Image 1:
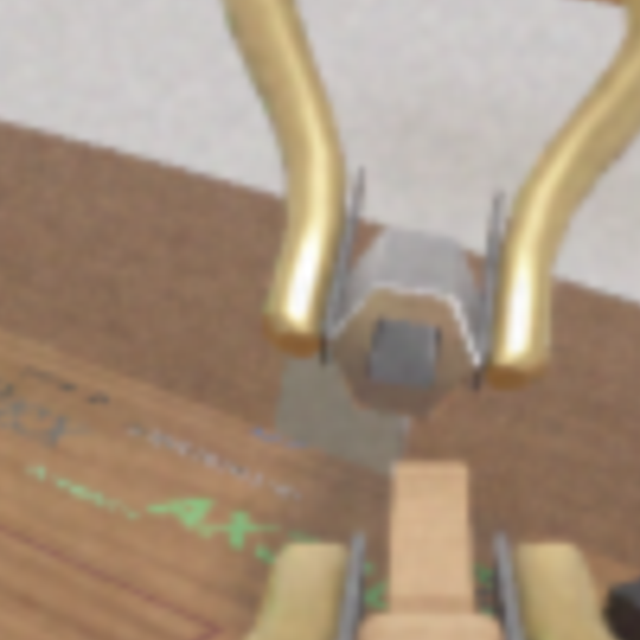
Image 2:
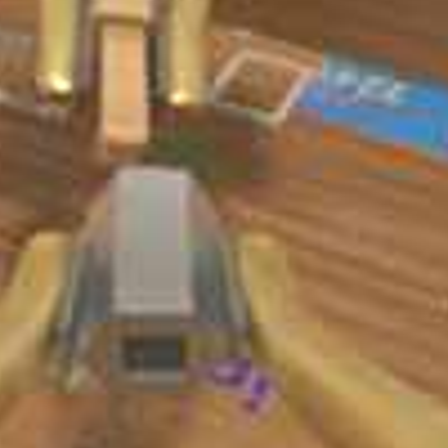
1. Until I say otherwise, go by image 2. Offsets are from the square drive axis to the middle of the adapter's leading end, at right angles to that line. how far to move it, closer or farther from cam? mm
farther, 5.6 mm
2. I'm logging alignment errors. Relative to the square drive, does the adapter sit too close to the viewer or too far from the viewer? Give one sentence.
It sits too close to the viewer.
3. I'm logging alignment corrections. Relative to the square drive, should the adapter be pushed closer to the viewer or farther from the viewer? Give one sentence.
It should be pushed farther from the viewer.
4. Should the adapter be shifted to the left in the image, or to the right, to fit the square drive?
It should be shifted to the left.
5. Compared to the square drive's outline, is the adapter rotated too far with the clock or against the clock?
against
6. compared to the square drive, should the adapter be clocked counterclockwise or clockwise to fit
clockwise
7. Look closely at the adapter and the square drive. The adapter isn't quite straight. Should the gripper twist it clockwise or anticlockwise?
clockwise
